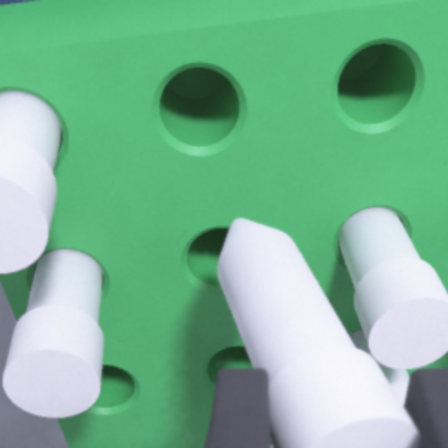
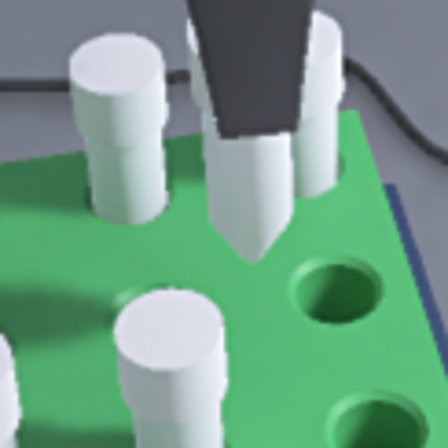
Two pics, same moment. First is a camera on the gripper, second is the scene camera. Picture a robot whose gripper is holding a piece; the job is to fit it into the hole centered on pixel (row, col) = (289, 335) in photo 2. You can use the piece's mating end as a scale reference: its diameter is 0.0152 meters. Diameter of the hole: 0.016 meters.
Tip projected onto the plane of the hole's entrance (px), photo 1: [231, 184]
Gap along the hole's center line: 17.5 mm
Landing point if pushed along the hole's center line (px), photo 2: [255, 319]
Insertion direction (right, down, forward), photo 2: [0.03, 0.80, 0.60]
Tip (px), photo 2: [251, 254]
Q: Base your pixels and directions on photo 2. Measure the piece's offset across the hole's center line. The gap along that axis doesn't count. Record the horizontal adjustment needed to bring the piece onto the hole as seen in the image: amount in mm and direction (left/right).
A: 15.7 mm right
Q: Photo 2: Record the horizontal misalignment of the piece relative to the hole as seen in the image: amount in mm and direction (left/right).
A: 15.7 mm left
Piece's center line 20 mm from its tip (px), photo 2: [248, 187]
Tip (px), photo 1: [239, 227]
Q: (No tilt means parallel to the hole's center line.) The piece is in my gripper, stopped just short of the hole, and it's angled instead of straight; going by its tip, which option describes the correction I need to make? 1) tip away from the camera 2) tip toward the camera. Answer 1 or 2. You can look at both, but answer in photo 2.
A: 2
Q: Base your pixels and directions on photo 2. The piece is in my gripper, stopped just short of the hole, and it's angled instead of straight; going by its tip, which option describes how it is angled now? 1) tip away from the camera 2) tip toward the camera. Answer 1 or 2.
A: 1
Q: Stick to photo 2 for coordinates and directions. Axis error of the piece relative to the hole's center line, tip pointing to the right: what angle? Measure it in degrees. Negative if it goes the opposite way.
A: -1
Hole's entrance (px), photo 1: [200, 111]
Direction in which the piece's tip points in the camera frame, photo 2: [0.01, 0.70, 0.71]
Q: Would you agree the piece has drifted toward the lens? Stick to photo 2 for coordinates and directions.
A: Yes
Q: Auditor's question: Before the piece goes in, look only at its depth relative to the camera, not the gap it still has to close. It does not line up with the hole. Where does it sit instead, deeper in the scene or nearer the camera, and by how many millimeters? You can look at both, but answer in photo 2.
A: Nearer the camera, 7.2 mm
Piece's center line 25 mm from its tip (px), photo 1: [276, 301]
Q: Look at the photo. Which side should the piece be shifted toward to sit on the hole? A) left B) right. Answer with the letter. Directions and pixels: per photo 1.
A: A
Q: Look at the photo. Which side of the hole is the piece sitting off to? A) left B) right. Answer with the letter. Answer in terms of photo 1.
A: B
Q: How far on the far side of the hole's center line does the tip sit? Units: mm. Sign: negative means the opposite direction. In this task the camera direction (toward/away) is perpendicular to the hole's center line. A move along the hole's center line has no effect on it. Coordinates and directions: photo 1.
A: 16.8
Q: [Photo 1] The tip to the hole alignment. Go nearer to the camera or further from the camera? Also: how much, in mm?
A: 16.8 mm nearer
